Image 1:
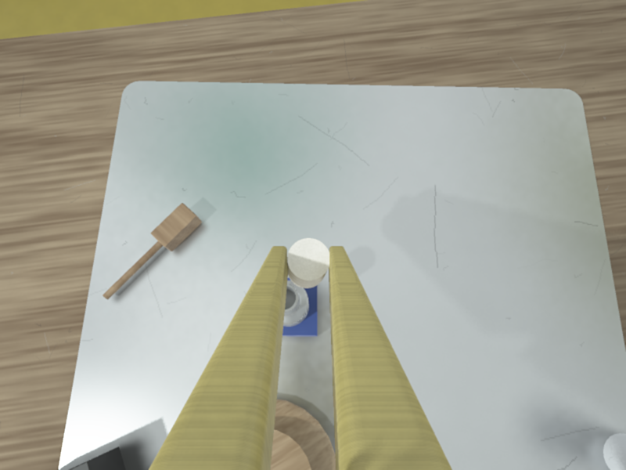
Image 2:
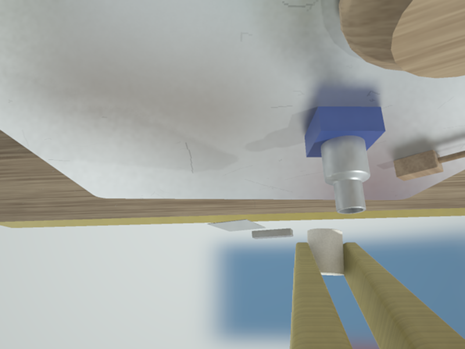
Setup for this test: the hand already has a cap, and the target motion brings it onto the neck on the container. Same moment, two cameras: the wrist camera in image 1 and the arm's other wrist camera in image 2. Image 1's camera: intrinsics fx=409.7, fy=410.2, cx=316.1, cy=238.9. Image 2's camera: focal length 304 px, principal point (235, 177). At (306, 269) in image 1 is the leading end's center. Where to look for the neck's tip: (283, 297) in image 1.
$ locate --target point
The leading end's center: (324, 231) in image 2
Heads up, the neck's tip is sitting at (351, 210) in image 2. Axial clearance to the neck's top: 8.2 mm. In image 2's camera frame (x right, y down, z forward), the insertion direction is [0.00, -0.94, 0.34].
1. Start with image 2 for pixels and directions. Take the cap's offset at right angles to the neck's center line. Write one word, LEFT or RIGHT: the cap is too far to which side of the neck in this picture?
LEFT
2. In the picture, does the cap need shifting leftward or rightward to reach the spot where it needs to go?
It needs shifting rightward.
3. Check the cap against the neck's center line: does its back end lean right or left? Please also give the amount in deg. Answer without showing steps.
4 degrees left
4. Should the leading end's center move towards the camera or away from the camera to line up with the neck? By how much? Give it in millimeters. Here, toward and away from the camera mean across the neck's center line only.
8 mm towards
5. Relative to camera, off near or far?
Far
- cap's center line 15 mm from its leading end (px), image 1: (308, 262)
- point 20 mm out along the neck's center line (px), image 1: (280, 291)
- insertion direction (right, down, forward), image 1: [0.00, 0.27, 0.96]
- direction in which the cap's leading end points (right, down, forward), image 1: [-0.07, 0.27, 0.96]
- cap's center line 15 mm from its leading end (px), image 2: (325, 260)
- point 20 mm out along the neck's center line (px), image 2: (356, 251)
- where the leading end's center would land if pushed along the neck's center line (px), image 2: (322, 216)
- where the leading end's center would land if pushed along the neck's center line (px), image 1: (306, 272)
